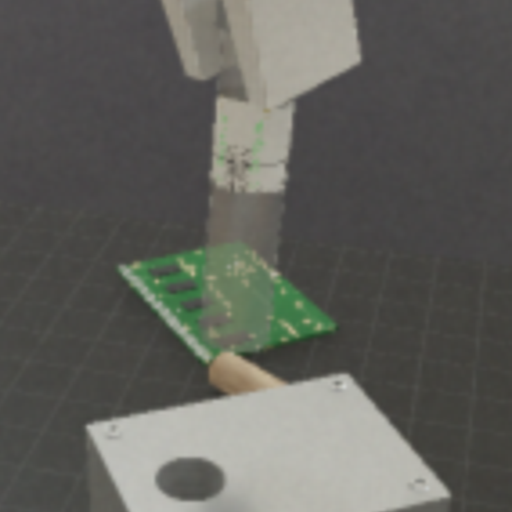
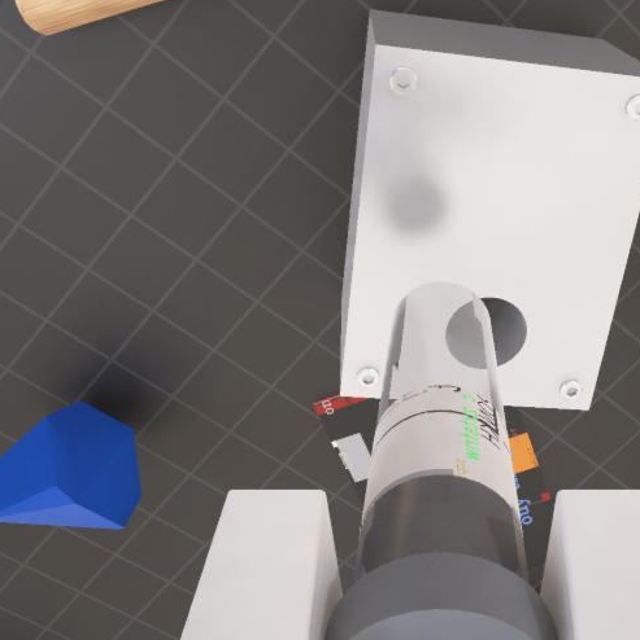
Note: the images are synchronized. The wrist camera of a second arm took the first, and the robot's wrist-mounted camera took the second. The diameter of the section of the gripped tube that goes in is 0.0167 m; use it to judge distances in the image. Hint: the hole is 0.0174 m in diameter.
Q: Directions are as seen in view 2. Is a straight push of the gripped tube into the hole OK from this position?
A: Not yet. Swing the gripped tube's back end 4 degrees right and 8 degrees to the far side, pivoting on its tip. Shift the gripped tube 7.8 mm right and 20.3 mm to the far side. Then push it straight in.

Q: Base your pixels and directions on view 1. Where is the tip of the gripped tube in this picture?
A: [233, 339]

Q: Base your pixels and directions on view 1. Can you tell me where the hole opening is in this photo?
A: [190, 478]

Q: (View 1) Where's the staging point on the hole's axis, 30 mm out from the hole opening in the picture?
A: [192, 373]

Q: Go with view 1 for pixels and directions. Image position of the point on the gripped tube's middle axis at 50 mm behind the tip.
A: [252, 129]

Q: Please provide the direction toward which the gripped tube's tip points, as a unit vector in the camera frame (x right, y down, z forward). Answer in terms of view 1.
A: [-0.07, 0.88, 0.47]

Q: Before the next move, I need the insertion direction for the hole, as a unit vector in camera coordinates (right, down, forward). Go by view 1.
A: [-0.02, 0.81, 0.59]

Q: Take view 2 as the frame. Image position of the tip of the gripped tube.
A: [441, 325]

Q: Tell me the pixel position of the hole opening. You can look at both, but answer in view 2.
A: [486, 333]

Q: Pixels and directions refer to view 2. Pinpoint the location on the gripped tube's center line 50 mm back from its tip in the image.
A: [441, 501]

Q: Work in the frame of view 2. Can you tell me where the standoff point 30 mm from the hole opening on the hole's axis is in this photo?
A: [512, 418]

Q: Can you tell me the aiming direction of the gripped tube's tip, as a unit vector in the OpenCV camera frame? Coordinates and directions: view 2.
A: [0.00, -0.32, 0.95]

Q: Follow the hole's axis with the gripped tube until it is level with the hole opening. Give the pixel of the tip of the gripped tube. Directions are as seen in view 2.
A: [427, 259]

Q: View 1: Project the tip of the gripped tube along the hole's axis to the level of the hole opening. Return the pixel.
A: [229, 431]

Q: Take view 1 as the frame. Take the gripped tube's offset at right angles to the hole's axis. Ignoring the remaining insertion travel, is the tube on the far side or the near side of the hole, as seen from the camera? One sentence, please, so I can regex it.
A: It is on the far side.

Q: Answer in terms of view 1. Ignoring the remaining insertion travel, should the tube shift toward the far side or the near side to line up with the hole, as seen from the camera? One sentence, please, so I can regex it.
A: It should shift toward the near side.

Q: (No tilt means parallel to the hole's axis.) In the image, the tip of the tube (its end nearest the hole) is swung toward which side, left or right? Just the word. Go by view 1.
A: left
